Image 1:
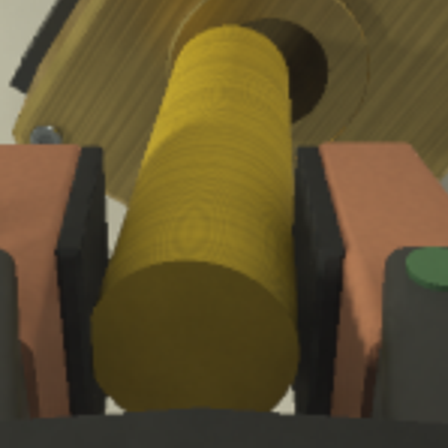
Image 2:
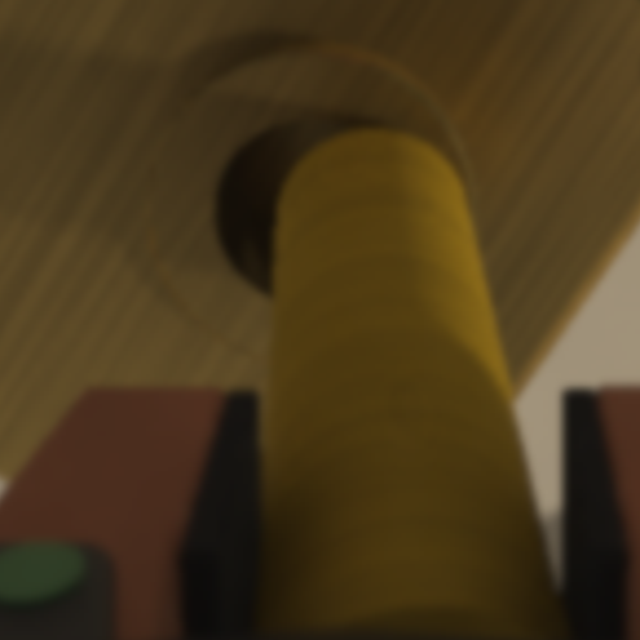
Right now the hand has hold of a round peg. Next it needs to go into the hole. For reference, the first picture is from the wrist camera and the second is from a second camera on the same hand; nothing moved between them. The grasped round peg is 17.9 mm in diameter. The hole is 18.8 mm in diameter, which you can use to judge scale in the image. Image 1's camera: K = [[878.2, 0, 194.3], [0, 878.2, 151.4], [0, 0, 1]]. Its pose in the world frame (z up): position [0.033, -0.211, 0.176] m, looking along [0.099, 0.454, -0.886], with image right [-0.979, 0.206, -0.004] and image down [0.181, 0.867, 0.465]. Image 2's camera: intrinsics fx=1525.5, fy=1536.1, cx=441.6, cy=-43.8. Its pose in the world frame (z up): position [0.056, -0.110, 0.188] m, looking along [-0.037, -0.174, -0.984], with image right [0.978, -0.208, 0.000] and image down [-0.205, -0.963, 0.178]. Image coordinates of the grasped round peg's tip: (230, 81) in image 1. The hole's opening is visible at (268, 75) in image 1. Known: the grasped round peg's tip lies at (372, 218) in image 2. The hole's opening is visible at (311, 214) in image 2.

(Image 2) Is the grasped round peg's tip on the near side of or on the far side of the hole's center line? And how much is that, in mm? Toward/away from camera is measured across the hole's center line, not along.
near side, 1 mm
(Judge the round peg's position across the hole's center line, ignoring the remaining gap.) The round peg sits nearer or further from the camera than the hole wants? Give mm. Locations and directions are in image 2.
Nearer, 1 mm.
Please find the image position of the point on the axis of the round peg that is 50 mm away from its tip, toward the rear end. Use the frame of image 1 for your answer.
(207, 244)
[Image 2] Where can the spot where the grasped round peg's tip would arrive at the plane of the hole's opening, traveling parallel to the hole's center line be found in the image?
(373, 211)
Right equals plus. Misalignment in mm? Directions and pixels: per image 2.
6 mm
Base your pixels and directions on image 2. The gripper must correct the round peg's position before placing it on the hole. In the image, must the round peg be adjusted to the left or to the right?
To the left
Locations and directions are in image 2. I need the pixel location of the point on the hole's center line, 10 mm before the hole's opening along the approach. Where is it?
(301, 252)
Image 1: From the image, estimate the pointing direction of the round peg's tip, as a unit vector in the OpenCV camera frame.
[0.08, -0.40, 0.91]
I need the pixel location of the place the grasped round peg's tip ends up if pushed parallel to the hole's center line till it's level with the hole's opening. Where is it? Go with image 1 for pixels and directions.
(229, 77)
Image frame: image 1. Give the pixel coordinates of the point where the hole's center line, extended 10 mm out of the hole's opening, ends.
(273, 102)
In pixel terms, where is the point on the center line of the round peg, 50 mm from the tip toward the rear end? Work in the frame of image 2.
(401, 542)
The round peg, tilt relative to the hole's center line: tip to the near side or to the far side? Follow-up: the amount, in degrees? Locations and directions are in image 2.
near side, 3°
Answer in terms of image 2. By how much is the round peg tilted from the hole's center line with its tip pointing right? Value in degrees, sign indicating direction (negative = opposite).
-5
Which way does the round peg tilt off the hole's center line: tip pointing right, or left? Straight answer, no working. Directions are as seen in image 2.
left
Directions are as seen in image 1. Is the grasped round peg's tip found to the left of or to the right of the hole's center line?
left
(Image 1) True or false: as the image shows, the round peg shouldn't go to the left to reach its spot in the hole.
True
